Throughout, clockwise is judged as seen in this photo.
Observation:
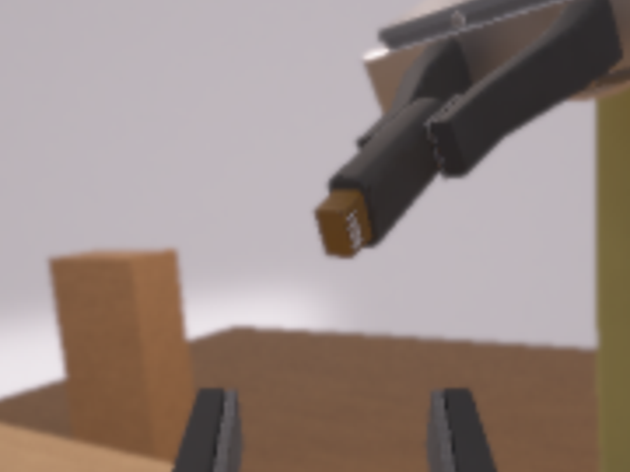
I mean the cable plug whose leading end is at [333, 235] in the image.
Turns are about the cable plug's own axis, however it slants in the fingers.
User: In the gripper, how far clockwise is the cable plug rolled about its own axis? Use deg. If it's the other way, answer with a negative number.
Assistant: 12
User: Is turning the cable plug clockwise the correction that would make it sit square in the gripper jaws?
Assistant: No
